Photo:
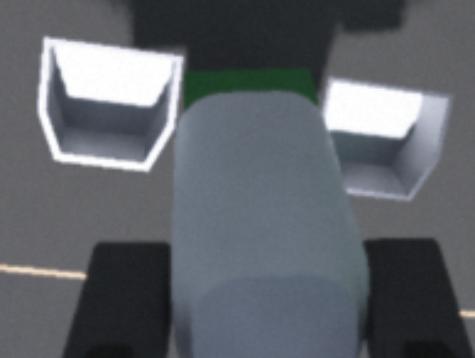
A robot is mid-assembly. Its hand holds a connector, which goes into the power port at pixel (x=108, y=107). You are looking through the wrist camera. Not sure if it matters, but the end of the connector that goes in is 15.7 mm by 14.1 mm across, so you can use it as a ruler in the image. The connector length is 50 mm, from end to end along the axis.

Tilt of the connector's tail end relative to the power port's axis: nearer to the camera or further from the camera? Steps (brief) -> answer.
If it were straight, the connector would be seen about 18° from end-on
It's seen about 23° from end-on
Its tail end leans 23 - 18 = 5° further from the camera, so its tip points nearer to the camera
Final answer: further

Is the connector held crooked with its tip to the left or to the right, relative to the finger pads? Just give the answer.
left

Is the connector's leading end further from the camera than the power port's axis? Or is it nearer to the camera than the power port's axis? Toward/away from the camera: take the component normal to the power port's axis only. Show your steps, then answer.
Tip at x=247, y=121, power port at x=108, y=107
Gap along the axis ≈ 6.8 mm
Pushed straight in, it lands at x=243, y=106
Its miss has a component of 10.7 px further from the camera
Scale that way ≈ 7.24 px/mm
Offset = 10.7 / 7.24 = 1.5 mm
Final answer: further

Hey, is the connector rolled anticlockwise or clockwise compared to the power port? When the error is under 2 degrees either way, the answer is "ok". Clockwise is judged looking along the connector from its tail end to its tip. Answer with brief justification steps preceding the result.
Across its tip, its midline runs from x=186, y=123 to x=308, y=119
Matched to the power port, that would run from x=187, y=113 to x=307, y=129
So it's rolled about 10° anticlockwise
Final answer: anticlockwise

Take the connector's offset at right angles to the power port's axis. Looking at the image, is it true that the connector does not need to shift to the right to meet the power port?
Yes

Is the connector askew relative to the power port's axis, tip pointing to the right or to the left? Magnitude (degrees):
right, 3 degrees

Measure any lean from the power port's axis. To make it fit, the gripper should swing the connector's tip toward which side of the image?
Left
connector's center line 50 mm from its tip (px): x=275, y=344
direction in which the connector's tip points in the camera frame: [-0.07, -0.49, 0.87]
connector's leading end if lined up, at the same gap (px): x=106, y=122
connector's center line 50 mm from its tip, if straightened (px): x=301, y=297
